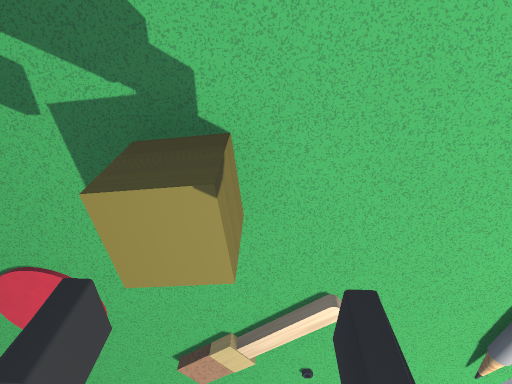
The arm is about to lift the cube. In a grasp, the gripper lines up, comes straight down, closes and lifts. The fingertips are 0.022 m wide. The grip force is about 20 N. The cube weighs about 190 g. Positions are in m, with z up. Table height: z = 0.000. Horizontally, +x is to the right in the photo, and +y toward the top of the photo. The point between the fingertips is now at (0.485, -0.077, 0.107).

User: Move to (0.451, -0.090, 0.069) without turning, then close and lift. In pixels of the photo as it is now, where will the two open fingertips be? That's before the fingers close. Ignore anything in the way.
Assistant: (78, 251) and (240, 257)

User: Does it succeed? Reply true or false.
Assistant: false
